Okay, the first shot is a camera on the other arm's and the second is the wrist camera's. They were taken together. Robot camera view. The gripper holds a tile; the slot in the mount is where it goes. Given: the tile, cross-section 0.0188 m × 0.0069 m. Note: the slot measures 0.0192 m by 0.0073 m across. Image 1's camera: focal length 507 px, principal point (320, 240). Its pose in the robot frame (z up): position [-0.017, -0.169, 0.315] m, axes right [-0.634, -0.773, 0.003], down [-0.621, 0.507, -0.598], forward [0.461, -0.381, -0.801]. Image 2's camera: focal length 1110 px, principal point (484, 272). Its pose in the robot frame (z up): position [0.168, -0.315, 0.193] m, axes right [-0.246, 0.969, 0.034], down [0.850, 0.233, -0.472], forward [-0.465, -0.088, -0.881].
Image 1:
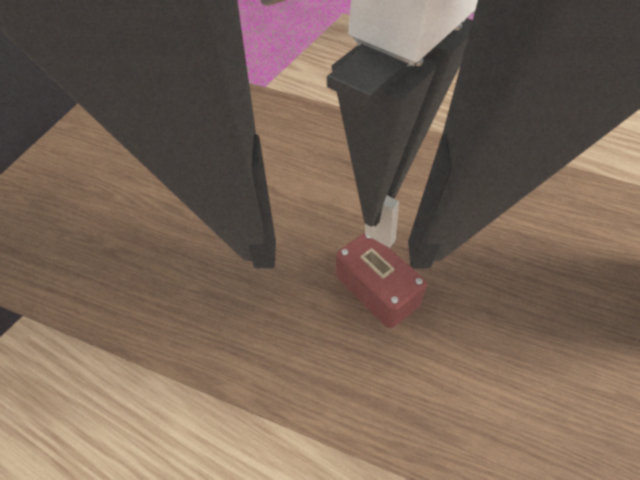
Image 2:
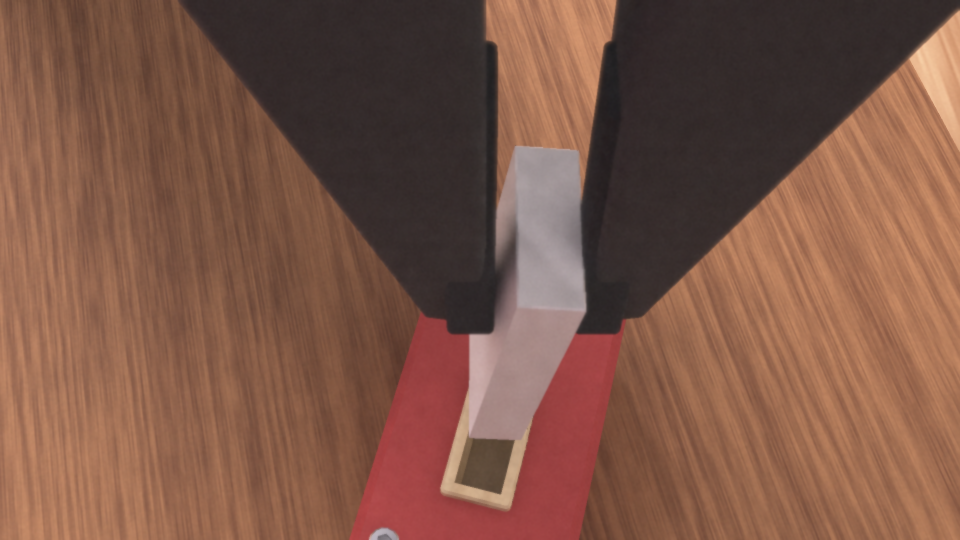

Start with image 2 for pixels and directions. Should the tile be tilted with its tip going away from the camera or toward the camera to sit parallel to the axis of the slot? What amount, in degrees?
toward, 1°

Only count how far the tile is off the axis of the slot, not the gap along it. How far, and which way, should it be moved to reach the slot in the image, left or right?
0.7 mm right

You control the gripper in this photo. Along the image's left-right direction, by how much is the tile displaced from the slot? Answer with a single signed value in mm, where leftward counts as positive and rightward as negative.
+0.7 mm

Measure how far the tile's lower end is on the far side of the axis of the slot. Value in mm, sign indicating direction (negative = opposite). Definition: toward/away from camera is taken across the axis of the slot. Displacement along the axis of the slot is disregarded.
-1.5

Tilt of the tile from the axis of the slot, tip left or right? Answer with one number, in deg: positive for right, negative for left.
-6

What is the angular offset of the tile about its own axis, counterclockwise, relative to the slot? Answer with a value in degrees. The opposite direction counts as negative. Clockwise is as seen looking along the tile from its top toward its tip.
14

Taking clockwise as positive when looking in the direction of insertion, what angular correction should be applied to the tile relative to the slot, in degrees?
14°

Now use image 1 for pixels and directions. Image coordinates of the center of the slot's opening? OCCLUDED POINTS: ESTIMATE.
(377, 262)

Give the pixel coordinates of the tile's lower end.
(380, 237)

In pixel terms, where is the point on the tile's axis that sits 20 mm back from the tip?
(381, 219)

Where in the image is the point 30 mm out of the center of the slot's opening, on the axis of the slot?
(381, 235)

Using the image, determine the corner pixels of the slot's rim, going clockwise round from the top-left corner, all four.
(364, 256), (371, 250), (391, 268), (383, 274)

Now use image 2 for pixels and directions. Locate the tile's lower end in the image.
(494, 372)

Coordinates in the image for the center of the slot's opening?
(493, 430)

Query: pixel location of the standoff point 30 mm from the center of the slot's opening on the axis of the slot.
(502, 351)

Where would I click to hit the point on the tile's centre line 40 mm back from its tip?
(548, 228)

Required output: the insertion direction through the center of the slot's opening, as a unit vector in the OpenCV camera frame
[-0.03, 0.47, 0.88]

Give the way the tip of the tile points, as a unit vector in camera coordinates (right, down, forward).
[-0.13, 0.45, 0.89]

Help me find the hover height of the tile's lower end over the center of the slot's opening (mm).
26.4 mm

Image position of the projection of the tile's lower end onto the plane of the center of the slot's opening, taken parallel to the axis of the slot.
(487, 439)

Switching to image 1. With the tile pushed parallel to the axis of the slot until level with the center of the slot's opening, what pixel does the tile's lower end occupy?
(376, 260)
